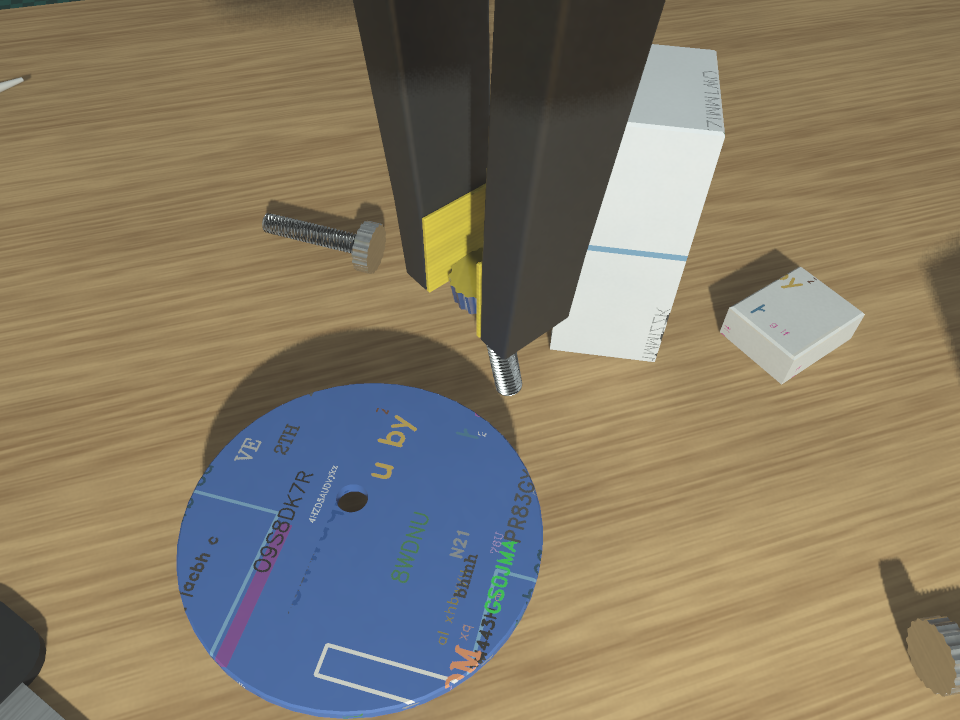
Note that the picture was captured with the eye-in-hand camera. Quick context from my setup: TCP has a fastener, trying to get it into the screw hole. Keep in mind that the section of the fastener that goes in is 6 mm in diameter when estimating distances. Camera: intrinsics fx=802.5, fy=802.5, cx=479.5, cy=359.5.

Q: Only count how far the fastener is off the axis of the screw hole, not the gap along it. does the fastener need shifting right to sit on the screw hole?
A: no
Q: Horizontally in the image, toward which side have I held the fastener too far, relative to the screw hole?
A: The right.
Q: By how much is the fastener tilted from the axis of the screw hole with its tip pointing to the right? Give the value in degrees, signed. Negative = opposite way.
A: 10
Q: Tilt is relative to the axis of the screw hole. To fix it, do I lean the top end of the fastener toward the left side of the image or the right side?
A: Right side
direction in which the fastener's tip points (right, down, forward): [0.15, 0.65, 0.74]
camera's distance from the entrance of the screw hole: 16.4 cm
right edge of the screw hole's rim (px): (368, 497)
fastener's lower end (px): (509, 386)
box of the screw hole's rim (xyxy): [336, 484, 368, 512]
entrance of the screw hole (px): (352, 498)
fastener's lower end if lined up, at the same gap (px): (351, 491)
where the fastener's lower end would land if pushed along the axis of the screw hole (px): (508, 393)
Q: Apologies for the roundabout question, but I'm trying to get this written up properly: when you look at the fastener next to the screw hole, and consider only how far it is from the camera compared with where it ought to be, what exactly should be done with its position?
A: Move it closer to the camera
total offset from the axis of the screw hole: 41.7 mm
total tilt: 11°
